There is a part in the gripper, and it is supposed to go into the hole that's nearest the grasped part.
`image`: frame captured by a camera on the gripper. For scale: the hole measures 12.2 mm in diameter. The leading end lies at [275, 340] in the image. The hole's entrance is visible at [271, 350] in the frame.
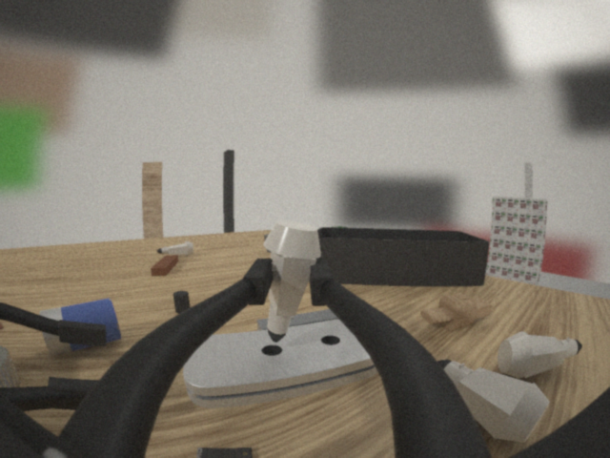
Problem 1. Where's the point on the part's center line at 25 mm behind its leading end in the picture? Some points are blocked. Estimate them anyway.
[282, 303]
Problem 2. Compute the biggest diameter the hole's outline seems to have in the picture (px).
20
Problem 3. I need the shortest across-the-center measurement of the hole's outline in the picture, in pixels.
11
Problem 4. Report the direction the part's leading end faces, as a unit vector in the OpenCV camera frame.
[-0.19, 0.97, 0.18]
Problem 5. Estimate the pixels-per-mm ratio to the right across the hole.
1.7
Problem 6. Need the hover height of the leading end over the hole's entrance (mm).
7.2
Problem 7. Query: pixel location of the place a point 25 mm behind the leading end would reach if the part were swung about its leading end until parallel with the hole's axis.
[273, 301]
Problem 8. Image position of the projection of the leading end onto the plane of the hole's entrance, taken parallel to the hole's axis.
[275, 350]
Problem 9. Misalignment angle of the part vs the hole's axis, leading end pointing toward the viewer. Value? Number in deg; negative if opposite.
-5.2
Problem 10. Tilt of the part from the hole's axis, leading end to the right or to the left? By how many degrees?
10.2 deg left
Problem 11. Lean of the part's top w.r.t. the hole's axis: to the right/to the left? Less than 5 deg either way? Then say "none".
Right
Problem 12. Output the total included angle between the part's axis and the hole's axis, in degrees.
11.4
